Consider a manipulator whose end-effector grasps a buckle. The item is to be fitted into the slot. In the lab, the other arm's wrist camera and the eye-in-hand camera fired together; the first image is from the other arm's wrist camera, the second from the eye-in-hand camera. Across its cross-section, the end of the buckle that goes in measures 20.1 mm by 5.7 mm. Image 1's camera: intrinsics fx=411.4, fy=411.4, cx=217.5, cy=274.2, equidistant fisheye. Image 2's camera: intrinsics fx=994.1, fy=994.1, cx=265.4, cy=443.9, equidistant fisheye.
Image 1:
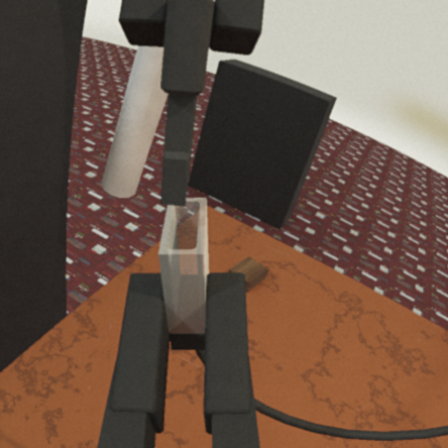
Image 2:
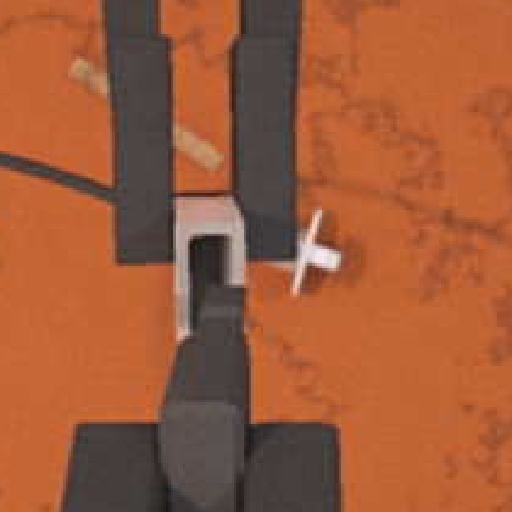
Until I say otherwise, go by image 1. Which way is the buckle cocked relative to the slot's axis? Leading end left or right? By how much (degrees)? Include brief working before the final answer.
Leading end at (176, 189)
30 mm back along its center line: (186, 66)
If it were straight, that would be at (168, 67)
The difference has a component of 18.7 px right
At about 4.7 px/mm, that's 18.7 / 4.7 = 4.0 mm
Its rear end leans asin(4.0 / 30) = 8° that way, so its leading end points left
Answer: left, 8°

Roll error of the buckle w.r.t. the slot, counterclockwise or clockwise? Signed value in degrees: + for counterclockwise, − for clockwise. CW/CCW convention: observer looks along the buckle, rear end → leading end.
1

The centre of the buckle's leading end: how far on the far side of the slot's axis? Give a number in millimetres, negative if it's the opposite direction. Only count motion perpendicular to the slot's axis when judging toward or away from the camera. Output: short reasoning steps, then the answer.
Image 1: leading end at (176, 189), slot at (184, 223)
Image 2: leading end at (228, 344), slot at (211, 303)
Let g be the gap along the axis, d the offset away from image 1's camera, and s the offset to the right in image 1
s ≈ -1.5 mm
In image 1 it looks 8.5 mm out along the axis: 0.83 g + 0.55 d + 0.01 s = 8.5
In image 2 it looks 6.3 mm out along the axis: 0.26 g + 0.97 d - 0.05 s = 6.3
Solving: g = 7.3 mm, d = 4.5 mm
Answer: 4.5

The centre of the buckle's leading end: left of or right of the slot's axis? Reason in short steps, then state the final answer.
Leading end at (176, 189), slot at (184, 223)
Gap along the axis ≈ 7.1 mm
Pushed straight in, it lands at (177, 213)
Its miss has a component of 6.1 px left
Scale that way ≈ 4.03 px/mm
Offset = 6.1 / 4.03 = 1.5 mm
Answer: left

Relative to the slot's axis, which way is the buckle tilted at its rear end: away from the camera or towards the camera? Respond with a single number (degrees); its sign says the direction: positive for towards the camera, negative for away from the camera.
-5
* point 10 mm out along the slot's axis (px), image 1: (182, 187)
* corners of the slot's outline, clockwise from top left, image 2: (187, 235), (233, 233), (234, 369), (190, 370)
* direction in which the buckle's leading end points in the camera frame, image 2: [0.02, -0.47, 0.88]
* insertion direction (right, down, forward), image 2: [-0.10, -0.39, 0.92]
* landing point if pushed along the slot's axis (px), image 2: (225, 330)

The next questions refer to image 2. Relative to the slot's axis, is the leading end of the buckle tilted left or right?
right

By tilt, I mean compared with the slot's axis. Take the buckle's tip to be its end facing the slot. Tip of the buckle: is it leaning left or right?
Right.

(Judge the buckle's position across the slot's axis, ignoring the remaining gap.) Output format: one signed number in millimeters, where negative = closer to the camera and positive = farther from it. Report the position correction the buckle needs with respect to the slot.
-4.6
